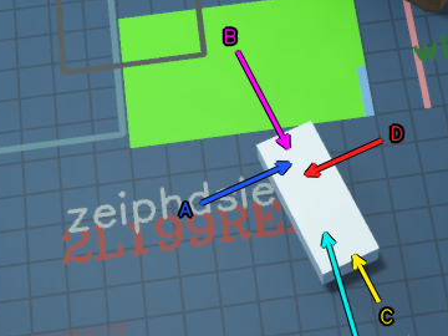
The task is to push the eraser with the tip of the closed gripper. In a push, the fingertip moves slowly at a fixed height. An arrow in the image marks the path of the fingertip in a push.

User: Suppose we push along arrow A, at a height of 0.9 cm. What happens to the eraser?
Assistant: It slides, and turns clockwise by about 35° (seen from above).
